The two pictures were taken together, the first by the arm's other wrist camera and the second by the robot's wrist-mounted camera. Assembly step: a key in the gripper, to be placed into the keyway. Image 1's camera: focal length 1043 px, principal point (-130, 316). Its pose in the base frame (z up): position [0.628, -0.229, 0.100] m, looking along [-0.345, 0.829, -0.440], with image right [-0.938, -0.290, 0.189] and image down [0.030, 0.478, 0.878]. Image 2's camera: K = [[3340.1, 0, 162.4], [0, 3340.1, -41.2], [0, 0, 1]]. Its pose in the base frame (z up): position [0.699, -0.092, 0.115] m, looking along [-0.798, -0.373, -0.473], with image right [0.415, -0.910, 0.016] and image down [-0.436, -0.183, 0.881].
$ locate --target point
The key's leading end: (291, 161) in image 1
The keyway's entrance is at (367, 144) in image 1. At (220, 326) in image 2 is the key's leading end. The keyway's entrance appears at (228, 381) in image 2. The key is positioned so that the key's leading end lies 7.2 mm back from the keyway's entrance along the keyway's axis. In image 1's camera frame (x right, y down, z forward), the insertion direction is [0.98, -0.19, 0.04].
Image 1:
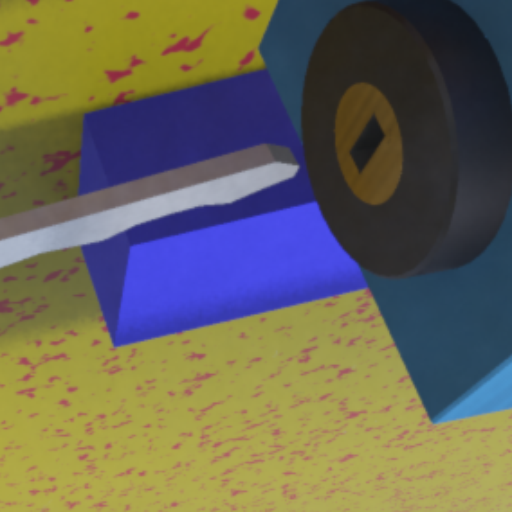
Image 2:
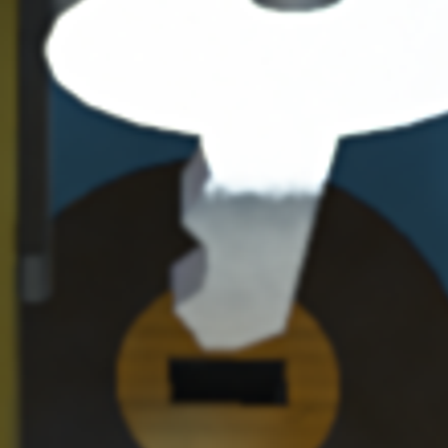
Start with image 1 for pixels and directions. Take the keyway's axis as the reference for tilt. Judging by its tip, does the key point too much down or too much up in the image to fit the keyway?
up

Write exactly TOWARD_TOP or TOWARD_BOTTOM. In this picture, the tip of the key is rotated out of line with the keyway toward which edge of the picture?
TOWARD_TOP

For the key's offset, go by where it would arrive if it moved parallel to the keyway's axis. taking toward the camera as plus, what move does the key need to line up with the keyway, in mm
+1 mm

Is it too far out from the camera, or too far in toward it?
Too far out from the camera, 1 mm.

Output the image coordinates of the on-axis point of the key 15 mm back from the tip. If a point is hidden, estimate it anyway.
(147, 202)

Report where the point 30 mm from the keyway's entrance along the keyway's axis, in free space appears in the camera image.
(69, 201)

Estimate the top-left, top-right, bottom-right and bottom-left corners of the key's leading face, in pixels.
(288, 147), (299, 166), (293, 176), (283, 157)

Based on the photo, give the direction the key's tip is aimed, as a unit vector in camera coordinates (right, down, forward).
[0.96, -0.28, 0.05]

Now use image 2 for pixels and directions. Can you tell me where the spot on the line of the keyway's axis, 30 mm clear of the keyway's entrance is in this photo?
(288, 146)

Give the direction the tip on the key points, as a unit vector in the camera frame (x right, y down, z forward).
[-0.05, 0.40, 0.91]

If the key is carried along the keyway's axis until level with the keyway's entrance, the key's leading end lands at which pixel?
(208, 376)

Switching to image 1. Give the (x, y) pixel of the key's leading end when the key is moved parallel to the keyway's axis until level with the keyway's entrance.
(361, 148)
